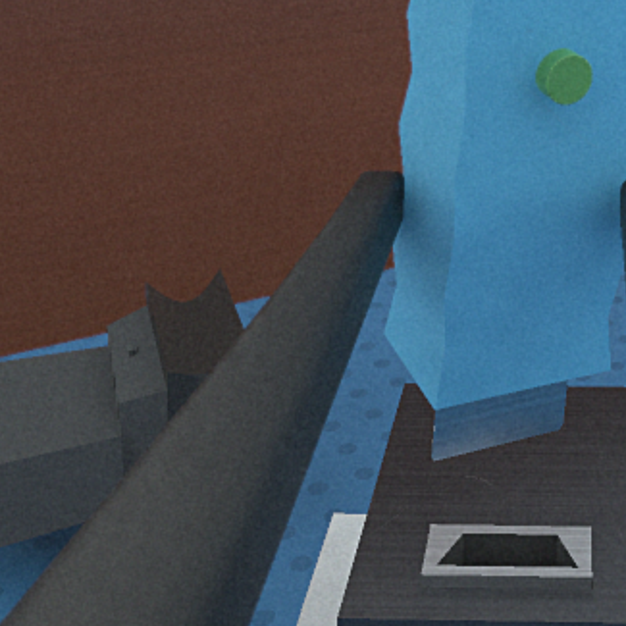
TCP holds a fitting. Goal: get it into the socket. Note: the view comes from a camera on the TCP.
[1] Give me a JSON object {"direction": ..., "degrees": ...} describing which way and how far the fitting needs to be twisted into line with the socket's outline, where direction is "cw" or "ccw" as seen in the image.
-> {"direction": "cw", "degrees": 29}

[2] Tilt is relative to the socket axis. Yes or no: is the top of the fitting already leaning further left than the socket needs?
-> no

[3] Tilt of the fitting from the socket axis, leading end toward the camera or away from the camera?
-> away

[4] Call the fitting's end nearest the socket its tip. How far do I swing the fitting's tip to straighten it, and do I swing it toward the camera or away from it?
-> 3°, toward the camera

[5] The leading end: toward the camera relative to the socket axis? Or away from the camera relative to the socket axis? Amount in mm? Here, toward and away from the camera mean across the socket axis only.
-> 2.8 mm toward

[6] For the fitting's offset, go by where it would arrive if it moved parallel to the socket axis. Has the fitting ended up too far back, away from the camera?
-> No

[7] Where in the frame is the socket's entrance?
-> (508, 549)

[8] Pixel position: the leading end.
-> (488, 431)

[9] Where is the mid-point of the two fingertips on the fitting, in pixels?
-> (512, 192)

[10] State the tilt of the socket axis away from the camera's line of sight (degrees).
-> 53

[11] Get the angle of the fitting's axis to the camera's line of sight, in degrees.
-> 55

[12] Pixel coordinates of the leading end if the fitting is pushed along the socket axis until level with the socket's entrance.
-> (487, 564)
